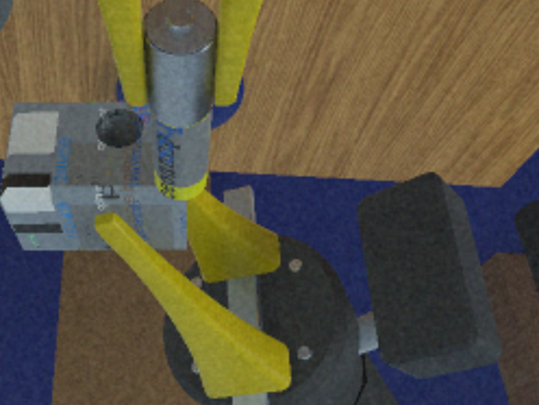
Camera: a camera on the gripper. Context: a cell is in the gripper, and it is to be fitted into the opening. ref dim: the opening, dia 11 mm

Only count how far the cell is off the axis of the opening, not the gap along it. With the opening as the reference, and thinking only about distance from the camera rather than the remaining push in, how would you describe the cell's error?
Closer to the camera than the target
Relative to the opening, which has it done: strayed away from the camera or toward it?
toward
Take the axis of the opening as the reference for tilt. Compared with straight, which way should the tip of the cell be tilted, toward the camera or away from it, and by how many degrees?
Toward the camera, 6°
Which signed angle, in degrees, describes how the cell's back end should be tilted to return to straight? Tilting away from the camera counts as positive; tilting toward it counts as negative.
+6°
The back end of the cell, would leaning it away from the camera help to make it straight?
Yes
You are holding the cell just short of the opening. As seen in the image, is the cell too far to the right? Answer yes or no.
Yes
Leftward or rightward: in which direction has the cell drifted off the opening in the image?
Rightward
